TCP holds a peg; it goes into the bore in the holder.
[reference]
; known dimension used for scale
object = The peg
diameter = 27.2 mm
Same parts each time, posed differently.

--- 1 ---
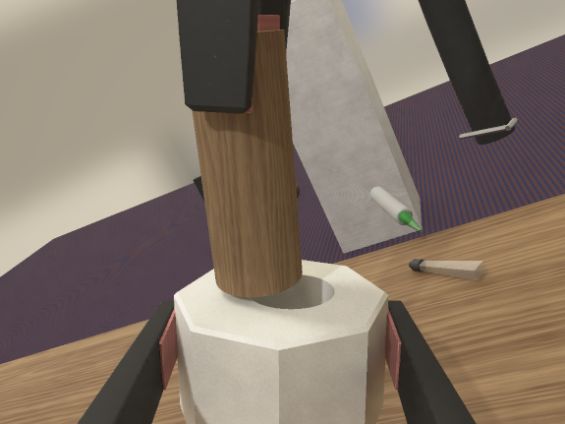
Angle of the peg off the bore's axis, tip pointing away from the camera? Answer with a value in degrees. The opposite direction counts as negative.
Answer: 6
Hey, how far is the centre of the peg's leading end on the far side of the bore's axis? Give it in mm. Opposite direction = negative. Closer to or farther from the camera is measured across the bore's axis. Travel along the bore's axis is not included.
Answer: 2
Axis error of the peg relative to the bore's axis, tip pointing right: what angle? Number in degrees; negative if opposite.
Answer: 4
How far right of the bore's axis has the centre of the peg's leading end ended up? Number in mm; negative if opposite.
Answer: -10
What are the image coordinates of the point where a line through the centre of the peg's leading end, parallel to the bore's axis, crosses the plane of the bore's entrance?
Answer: [259, 288]
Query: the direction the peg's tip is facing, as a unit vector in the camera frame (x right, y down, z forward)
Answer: [0.07, 0.94, 0.33]

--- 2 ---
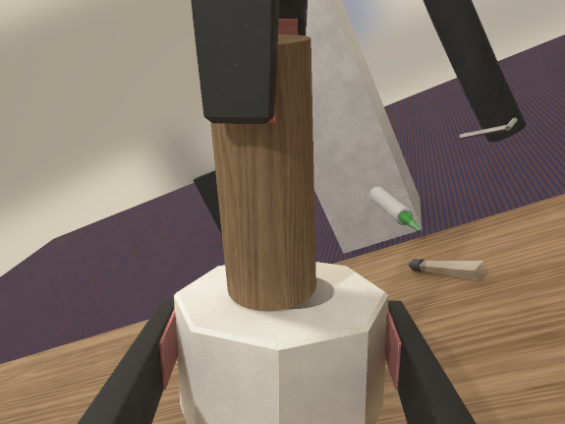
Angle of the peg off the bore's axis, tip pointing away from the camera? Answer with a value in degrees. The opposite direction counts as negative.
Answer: 10
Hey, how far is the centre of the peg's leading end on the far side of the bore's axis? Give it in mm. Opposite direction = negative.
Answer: -2
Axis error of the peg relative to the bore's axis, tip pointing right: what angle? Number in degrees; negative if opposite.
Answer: 2
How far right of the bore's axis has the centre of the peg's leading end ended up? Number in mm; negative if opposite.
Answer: -6
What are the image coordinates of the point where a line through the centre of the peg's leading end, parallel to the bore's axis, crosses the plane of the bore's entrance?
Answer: [272, 293]
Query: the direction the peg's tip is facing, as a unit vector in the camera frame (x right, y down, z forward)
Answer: [0.04, 0.92, 0.39]

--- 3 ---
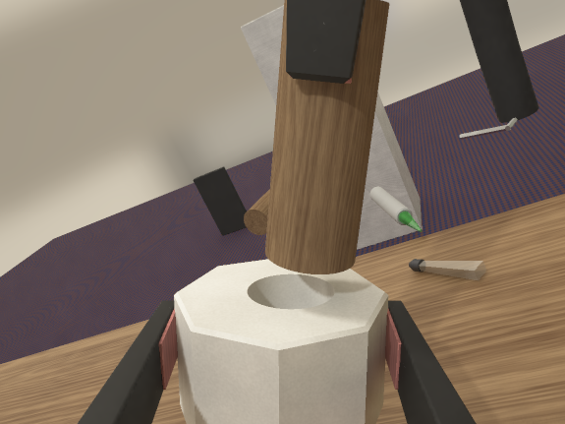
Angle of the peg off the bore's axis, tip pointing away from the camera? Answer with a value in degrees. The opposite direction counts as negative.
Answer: 4
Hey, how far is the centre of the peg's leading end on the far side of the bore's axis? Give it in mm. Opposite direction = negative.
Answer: -3
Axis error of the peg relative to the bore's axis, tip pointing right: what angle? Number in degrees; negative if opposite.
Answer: -5
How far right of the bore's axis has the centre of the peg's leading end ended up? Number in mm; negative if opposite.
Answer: 6
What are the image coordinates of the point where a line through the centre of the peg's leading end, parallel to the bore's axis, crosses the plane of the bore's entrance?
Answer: [309, 293]
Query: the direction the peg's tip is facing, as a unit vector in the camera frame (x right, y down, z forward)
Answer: [-0.09, 0.95, 0.30]

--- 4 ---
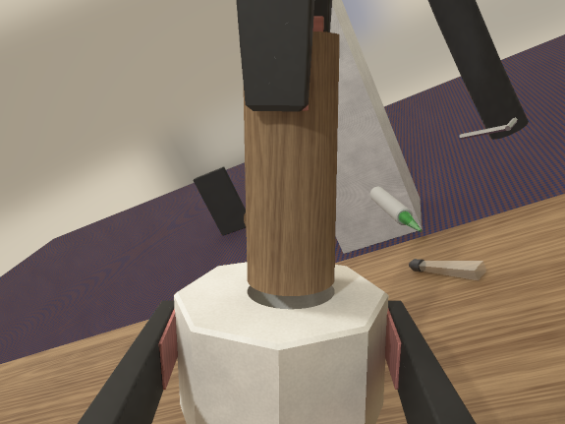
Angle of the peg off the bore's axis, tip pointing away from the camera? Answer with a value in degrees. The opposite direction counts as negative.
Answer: 0
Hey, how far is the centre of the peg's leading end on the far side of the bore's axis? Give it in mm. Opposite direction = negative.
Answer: 0
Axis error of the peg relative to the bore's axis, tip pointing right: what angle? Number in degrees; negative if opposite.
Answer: 0
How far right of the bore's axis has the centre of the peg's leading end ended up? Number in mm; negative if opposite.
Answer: 0
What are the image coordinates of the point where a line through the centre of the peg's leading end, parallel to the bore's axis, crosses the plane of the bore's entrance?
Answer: [290, 290]
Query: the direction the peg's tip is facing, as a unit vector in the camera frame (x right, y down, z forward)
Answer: [0.00, 0.97, 0.23]

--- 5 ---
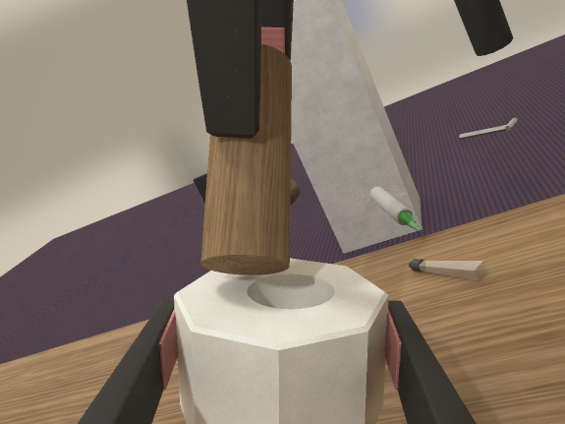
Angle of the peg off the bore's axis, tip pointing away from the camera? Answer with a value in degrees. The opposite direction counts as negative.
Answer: -34
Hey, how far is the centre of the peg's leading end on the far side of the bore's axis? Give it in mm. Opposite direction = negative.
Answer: 0
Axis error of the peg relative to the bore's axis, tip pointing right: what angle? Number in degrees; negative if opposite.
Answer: -2
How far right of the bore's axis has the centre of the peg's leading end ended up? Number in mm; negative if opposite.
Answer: -14
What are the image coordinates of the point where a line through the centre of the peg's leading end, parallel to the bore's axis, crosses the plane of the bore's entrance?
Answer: [246, 291]
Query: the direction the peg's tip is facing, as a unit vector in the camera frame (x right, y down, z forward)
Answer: [-0.01, 0.94, -0.35]

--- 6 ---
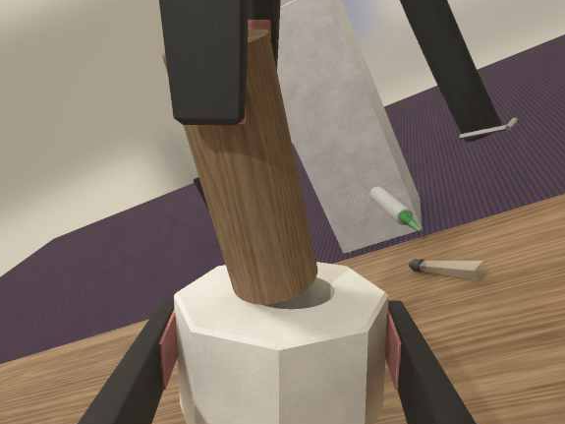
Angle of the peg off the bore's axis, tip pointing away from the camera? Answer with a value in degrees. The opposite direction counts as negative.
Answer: 14
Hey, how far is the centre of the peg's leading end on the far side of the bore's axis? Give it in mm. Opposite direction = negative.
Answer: 1
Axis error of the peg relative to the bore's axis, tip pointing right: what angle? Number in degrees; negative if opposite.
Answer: 11
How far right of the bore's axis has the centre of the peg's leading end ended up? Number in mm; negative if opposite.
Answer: -5
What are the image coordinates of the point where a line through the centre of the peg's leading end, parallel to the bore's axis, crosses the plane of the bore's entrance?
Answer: [275, 288]
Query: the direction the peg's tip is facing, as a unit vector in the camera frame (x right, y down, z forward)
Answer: [0.19, 0.87, 0.45]

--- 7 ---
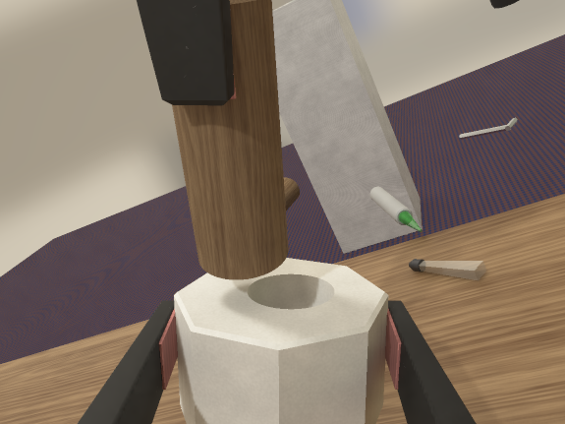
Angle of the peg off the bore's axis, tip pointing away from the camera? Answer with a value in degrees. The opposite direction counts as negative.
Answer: 16
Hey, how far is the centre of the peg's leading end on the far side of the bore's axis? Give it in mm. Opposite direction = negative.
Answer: -2
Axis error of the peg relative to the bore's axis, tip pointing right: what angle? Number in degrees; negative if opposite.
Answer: 4
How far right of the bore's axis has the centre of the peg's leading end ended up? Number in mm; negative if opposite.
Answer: -14
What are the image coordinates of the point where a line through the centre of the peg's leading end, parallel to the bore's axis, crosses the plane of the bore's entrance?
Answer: [244, 293]
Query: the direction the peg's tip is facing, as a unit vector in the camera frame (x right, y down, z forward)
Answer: [0.05, 0.87, 0.49]

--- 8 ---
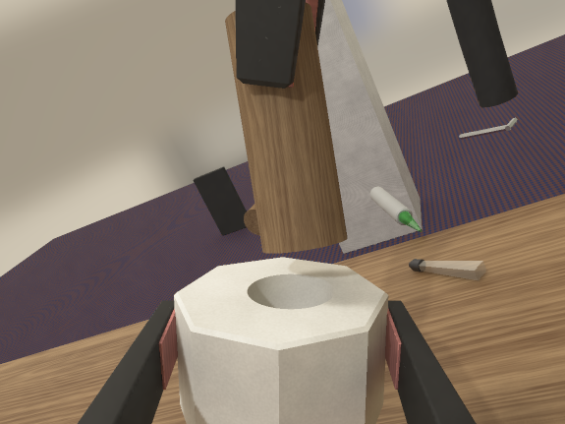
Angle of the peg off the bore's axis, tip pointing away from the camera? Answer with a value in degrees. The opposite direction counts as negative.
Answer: -11
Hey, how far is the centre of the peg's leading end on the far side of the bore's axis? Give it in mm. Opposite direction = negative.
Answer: 5
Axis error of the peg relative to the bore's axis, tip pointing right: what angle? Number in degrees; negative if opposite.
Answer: 9
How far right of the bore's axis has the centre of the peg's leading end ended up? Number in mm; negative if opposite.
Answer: 4
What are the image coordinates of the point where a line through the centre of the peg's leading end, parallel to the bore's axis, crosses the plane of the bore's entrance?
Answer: [304, 284]
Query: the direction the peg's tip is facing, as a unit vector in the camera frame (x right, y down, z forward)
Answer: [0.16, 0.99, 0.04]
